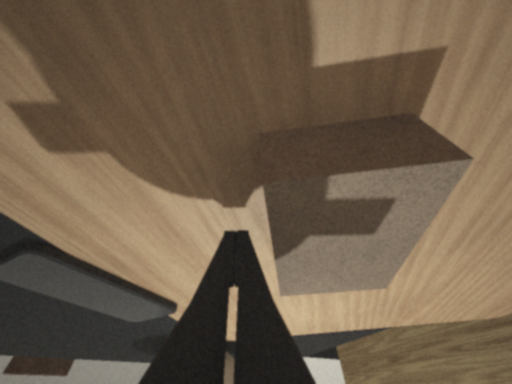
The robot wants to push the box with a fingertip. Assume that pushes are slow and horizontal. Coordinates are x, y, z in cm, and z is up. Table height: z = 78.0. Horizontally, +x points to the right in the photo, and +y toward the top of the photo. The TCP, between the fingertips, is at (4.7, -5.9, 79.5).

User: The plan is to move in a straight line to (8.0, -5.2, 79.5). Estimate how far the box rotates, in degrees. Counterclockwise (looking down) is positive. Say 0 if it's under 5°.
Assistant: 0
